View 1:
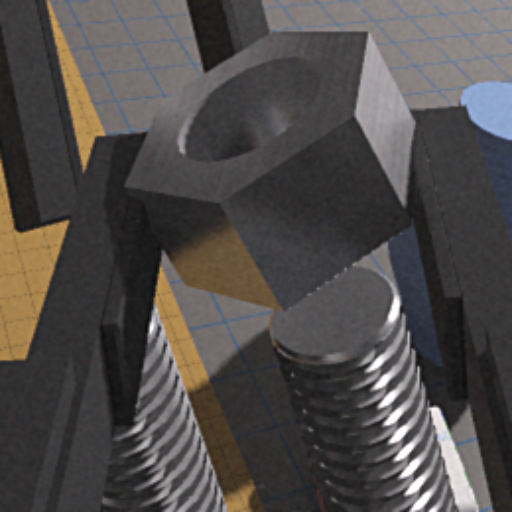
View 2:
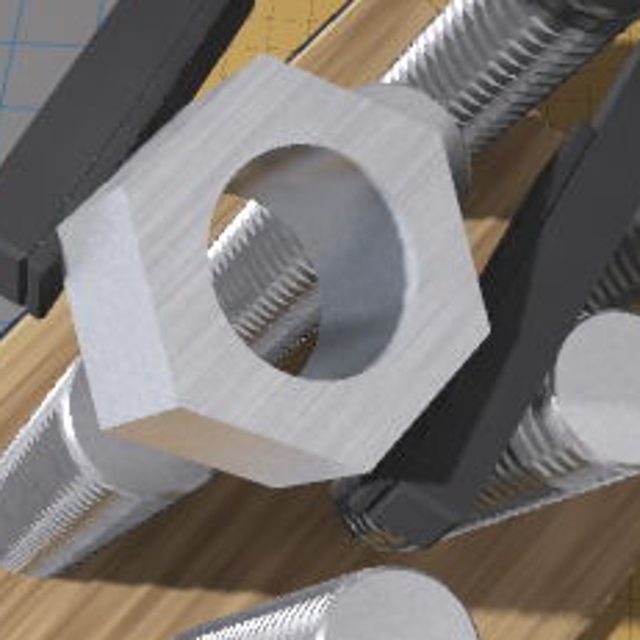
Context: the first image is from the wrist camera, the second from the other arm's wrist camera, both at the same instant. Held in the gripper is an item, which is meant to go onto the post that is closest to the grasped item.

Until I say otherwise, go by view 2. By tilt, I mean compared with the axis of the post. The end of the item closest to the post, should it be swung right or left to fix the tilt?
It should be swung right.
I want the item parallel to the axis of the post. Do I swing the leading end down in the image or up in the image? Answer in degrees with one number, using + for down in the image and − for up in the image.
+4
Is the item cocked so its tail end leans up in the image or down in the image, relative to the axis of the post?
down
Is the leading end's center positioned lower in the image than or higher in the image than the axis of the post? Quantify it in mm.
higher, 6.0 mm
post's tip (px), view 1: (332, 308)
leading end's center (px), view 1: (306, 208)
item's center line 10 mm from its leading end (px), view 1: (273, 149)
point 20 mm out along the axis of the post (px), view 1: (297, 191)
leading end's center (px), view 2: (226, 299)
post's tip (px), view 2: (152, 408)
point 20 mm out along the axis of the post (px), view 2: (202, 362)
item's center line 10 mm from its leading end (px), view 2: (277, 278)
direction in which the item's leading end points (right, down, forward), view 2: [-0.42, 0.12, 0.90]
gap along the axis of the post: 21.2 mm
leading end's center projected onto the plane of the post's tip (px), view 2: (171, 354)
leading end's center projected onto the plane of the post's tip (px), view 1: (344, 336)
